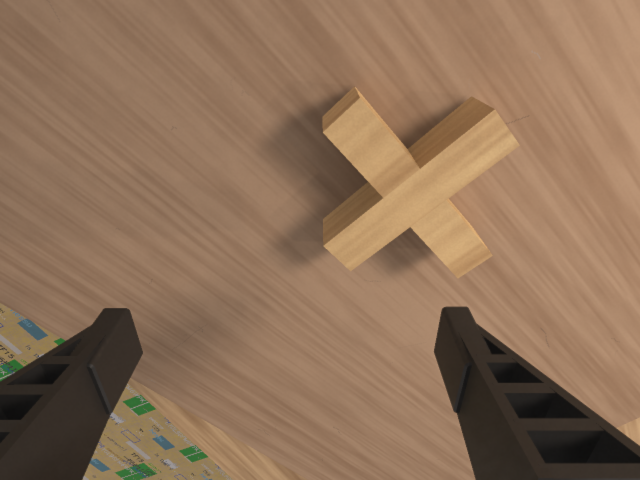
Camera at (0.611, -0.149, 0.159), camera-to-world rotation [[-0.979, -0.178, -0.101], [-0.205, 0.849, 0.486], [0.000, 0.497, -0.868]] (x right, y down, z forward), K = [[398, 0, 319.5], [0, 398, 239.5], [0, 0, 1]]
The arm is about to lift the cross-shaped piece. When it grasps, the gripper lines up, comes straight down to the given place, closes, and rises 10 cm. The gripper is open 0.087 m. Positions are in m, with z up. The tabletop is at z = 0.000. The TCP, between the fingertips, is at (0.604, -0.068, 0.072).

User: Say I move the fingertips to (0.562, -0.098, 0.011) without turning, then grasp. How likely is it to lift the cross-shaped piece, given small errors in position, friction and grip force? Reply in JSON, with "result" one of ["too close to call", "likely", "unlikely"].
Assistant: {"result": "likely"}
